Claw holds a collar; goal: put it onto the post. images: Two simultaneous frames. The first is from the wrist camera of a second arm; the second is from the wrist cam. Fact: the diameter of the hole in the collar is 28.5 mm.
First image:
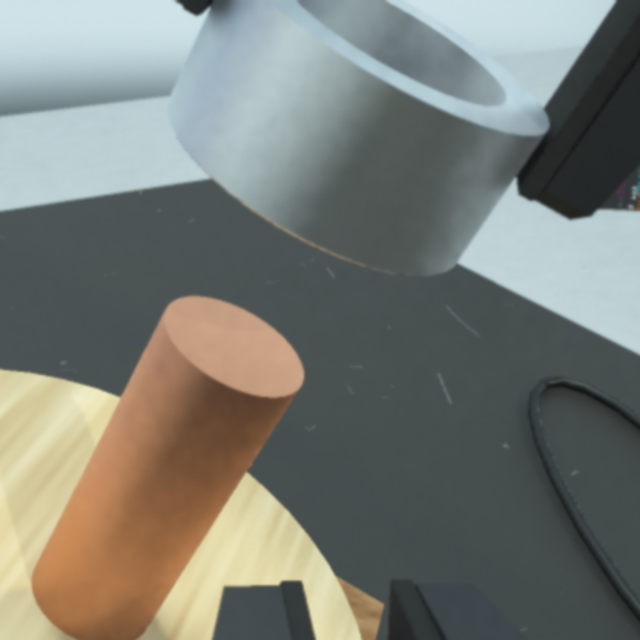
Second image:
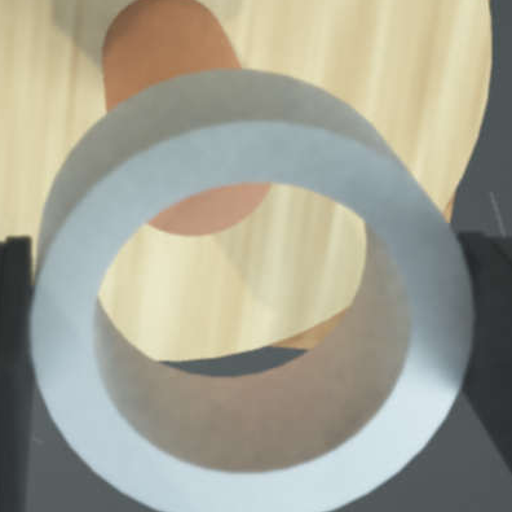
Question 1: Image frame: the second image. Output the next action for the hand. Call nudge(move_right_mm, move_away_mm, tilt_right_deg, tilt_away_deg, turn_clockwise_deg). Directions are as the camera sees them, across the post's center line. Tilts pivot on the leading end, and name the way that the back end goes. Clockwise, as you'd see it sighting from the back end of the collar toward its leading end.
nudge(-0.8, -2.3, 0, 0, 0)

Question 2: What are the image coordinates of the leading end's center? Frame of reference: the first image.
(316, 176)

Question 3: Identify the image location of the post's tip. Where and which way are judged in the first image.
(235, 344)

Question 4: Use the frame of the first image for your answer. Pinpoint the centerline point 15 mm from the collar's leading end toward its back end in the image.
(380, 62)

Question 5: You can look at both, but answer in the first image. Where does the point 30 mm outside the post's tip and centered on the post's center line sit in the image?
(347, 146)

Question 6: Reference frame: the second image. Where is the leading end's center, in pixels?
(227, 252)

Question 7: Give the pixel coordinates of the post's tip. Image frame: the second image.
(193, 158)

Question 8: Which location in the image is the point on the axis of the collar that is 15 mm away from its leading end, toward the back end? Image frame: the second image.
(246, 317)

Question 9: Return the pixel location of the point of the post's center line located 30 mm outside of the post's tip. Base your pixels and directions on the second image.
(220, 256)

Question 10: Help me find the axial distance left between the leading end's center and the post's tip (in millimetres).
24.4 mm

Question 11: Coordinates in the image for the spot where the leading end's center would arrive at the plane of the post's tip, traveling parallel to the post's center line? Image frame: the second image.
(204, 173)

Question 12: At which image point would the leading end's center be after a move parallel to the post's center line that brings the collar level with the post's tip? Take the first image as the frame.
(228, 333)
